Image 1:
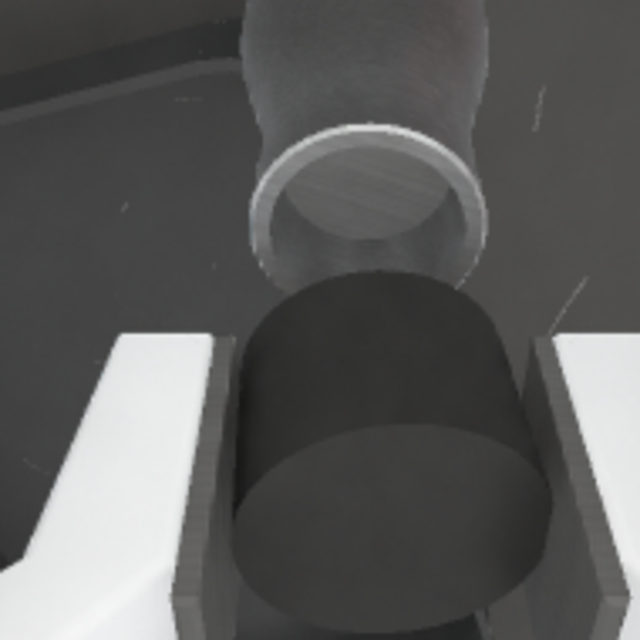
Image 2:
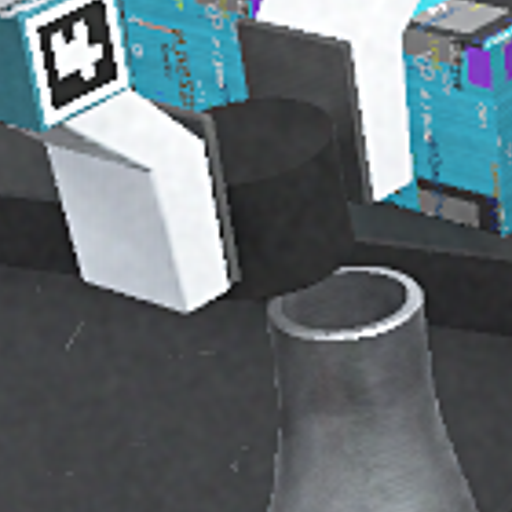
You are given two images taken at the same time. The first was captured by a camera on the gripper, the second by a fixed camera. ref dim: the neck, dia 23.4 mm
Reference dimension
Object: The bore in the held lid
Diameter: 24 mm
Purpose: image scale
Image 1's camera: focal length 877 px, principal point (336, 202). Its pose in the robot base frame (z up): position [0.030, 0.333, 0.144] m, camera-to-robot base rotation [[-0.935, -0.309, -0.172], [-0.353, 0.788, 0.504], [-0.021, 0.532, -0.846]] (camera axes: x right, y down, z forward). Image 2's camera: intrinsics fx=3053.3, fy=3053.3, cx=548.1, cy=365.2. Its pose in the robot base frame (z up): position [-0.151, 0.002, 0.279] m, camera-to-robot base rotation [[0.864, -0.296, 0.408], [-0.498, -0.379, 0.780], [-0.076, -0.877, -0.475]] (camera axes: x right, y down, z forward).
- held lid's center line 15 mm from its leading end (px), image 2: (248, 168)
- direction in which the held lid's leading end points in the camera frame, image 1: [-0.06, -0.54, 0.84]
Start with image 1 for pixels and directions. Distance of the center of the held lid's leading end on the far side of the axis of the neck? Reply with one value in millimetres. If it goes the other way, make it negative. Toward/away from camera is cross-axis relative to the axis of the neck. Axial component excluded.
15.0
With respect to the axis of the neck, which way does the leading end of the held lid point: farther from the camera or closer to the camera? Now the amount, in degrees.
closer, 0.4 deg
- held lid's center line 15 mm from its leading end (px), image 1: (388, 493)
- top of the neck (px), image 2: (344, 300)
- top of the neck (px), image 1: (367, 232)
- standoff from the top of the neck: 4.0 mm
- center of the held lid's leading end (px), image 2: (266, 255)
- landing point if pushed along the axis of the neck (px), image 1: (371, 348)
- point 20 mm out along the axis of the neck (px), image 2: (329, 179)
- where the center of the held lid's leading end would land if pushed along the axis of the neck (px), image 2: (269, 278)
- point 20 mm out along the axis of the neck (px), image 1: (369, 375)
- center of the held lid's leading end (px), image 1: (372, 374)
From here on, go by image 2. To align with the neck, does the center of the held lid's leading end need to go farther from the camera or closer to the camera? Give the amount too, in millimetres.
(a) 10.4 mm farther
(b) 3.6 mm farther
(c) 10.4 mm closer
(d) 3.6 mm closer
c
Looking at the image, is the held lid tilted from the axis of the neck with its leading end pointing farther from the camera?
yes
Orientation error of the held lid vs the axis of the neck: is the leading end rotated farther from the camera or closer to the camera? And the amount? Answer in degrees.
farther, 3.0 deg
